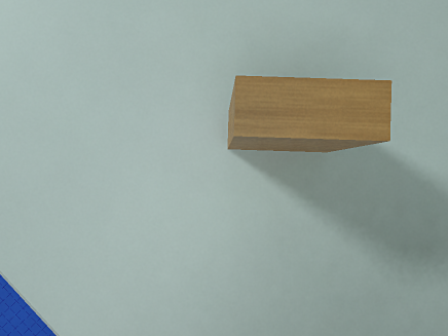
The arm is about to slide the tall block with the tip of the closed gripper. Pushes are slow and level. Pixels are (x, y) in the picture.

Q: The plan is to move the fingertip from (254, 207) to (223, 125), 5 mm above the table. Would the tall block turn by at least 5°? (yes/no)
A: yes
